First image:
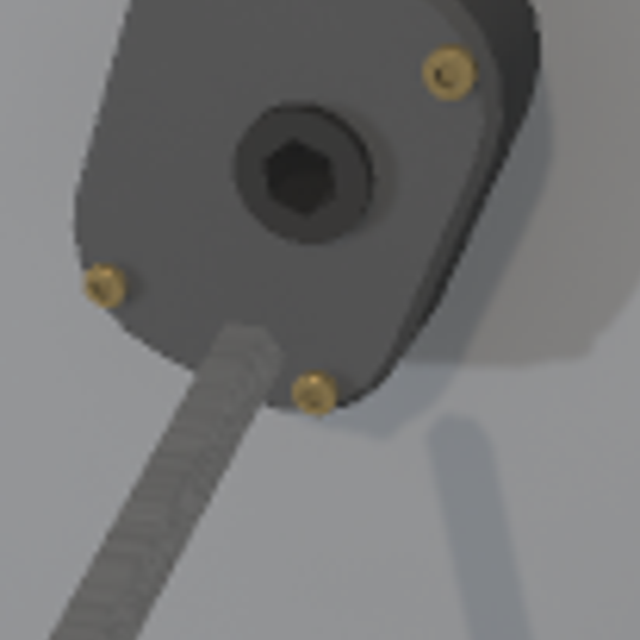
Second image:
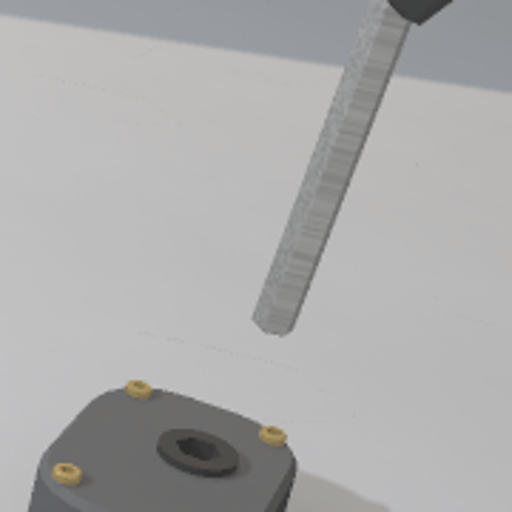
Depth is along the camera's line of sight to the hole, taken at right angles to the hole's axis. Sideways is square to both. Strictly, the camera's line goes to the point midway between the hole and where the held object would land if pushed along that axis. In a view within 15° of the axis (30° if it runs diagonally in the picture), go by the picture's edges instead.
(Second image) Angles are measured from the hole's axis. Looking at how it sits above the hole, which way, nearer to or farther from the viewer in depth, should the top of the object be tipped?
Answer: Away from the viewer

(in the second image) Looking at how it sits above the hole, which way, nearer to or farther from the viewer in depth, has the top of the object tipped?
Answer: Toward the viewer

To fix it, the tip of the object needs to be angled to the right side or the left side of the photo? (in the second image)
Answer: It needs to be angled to the right side.

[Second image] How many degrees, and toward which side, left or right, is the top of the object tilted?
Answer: 5 degrees, right

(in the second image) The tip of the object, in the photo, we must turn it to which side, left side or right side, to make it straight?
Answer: right

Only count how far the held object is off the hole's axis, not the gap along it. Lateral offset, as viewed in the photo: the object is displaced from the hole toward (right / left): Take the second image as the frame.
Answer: Right

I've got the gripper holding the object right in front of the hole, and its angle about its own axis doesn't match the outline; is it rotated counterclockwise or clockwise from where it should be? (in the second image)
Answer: It's rotated 23° counterclockwise from where it should be.

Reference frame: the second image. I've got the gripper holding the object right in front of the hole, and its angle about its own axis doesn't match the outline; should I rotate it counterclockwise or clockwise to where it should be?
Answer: Rotate it 23° clockwise.
